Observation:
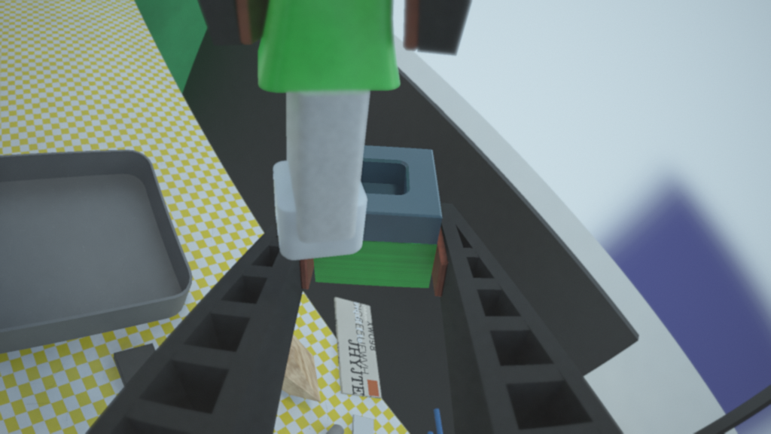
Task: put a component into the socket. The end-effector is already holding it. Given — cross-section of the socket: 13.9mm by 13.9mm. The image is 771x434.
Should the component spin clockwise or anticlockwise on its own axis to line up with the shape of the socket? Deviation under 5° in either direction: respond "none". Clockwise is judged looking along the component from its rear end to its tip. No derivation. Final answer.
Clockwise
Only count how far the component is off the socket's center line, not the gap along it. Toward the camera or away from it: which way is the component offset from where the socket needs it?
Toward
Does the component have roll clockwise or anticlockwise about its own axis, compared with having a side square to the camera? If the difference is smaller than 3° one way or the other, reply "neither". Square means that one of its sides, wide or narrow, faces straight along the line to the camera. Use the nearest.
Anticlockwise
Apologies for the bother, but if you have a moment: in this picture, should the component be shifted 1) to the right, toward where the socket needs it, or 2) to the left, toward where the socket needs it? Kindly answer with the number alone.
1
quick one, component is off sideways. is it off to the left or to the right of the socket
to the left
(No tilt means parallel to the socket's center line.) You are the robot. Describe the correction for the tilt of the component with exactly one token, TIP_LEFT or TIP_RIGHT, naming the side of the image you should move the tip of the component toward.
TIP_RIGHT
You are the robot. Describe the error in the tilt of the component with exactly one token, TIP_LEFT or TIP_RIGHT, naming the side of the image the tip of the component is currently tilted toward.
TIP_LEFT
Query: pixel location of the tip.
(316,230)
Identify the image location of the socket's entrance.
(378,175)
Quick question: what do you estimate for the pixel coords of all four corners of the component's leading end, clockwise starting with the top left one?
(277,210), (345,204), (361,252), (283,261)
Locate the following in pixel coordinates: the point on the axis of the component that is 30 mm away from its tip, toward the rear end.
(323,62)
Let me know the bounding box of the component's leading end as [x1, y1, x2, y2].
[277, 204, 361, 261]
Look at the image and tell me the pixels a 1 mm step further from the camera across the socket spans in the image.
2.3
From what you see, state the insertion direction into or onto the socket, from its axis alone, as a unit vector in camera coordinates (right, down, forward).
[-0.06, 0.78, 0.63]
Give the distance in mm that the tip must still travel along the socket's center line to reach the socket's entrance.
8 mm
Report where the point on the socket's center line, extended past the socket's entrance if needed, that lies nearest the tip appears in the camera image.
(379,145)
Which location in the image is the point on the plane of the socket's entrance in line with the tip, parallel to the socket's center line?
(319,263)
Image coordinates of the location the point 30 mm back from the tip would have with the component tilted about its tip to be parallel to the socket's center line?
(309,61)
